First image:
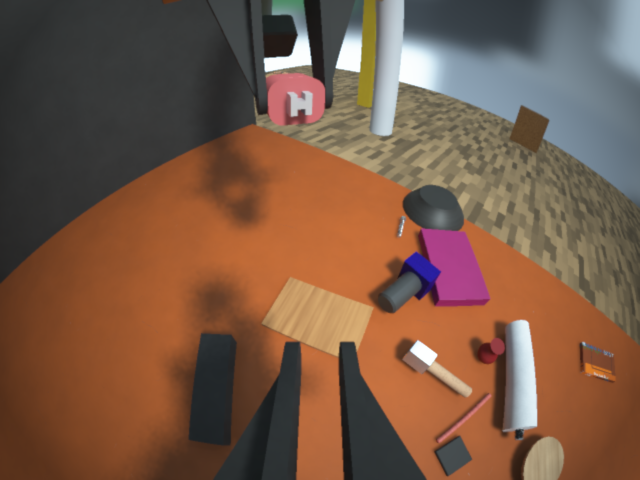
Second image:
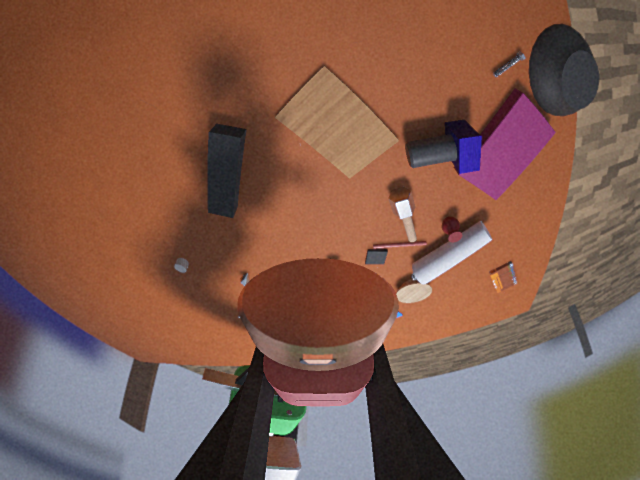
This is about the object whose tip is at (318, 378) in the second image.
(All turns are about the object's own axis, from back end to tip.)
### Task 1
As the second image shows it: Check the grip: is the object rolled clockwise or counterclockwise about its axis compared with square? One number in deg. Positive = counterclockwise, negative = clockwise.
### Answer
0
